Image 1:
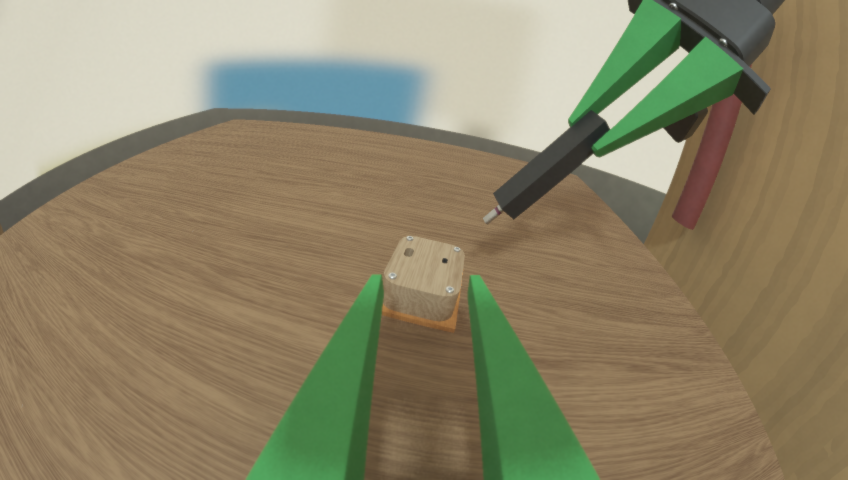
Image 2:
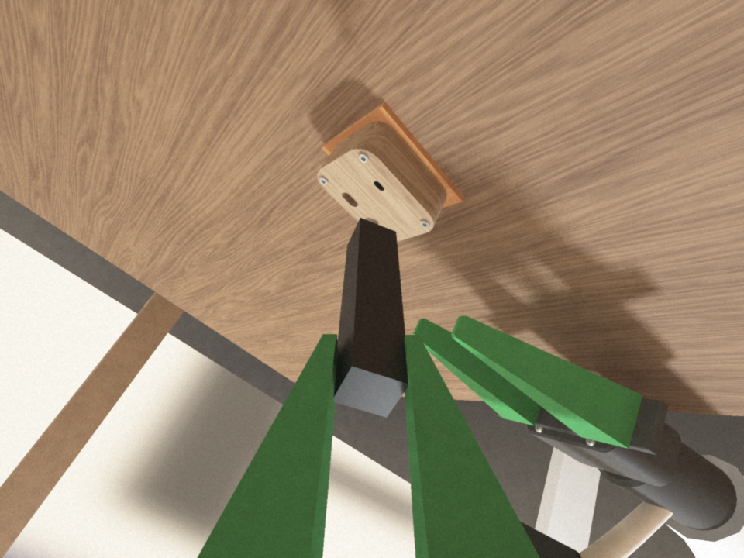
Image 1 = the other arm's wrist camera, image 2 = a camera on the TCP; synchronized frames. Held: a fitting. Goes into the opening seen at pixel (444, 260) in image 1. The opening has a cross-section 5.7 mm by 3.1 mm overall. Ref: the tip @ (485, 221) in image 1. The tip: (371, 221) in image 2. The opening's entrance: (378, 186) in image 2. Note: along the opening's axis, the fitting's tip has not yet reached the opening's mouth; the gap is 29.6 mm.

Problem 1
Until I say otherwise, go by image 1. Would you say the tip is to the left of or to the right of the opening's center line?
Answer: Right
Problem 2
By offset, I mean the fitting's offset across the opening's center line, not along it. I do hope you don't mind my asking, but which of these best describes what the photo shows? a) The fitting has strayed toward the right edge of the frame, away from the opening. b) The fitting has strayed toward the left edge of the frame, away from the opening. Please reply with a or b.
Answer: a
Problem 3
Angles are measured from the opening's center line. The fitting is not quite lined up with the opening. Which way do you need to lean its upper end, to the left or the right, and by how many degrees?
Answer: To the left, 34°
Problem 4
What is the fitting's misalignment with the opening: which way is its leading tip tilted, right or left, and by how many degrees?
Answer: Left, 34 degrees
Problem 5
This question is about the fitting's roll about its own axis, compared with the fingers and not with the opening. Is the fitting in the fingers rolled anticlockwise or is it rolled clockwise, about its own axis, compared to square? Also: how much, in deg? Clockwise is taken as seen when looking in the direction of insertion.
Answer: 23° clockwise
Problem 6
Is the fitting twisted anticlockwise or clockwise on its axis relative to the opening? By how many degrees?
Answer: 25° anticlockwise
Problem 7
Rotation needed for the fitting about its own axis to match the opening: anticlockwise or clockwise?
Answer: Clockwise
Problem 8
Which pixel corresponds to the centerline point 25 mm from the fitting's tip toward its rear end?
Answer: (519, 192)
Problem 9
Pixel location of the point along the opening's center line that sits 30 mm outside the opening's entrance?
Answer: (455, 215)
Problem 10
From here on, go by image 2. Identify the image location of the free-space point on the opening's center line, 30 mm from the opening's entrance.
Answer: (349, 236)
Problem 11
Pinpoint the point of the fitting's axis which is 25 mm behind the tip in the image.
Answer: (371, 255)
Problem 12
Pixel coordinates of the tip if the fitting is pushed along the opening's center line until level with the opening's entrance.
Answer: (401, 169)
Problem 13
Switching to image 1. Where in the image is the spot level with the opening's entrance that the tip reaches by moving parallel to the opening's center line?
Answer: (472, 264)
